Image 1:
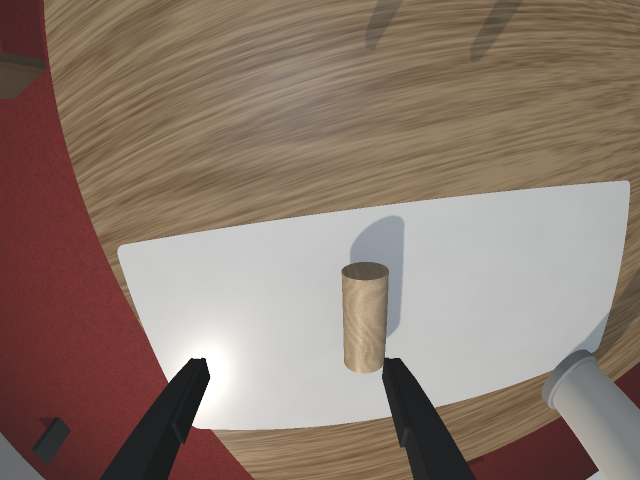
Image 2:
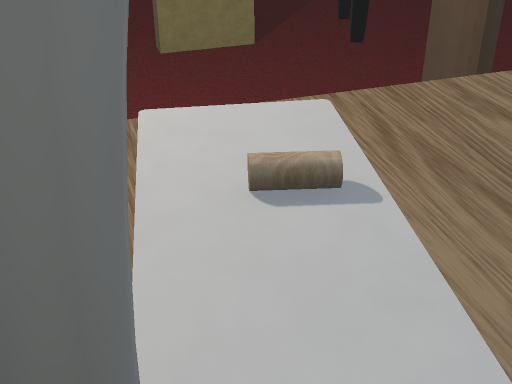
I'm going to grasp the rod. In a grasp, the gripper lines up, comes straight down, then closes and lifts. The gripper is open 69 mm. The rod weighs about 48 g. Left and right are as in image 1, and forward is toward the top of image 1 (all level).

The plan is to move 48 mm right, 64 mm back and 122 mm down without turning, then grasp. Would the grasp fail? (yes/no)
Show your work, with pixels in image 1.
Open fingertips: (321, 332) and (404, 328)
Their height above the table: 13 mm
Way in: clear.
The fingers overlap it by 22 mm from their tips.
Width at the pads: 34 mm
Once gripped, the pads press on it head-on.
Weight: about 48 g
Center of mass: (365, 319), 15 mm horizontally from the middle of where it's gripped
The pads can hold that.
Answer: no
